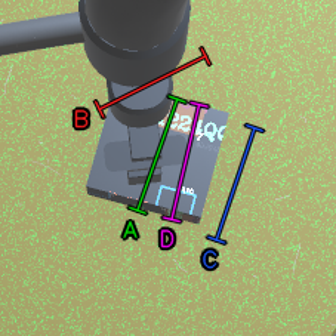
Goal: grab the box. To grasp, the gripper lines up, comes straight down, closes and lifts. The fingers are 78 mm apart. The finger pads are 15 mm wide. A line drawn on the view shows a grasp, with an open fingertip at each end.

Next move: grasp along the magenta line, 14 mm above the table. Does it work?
Yes
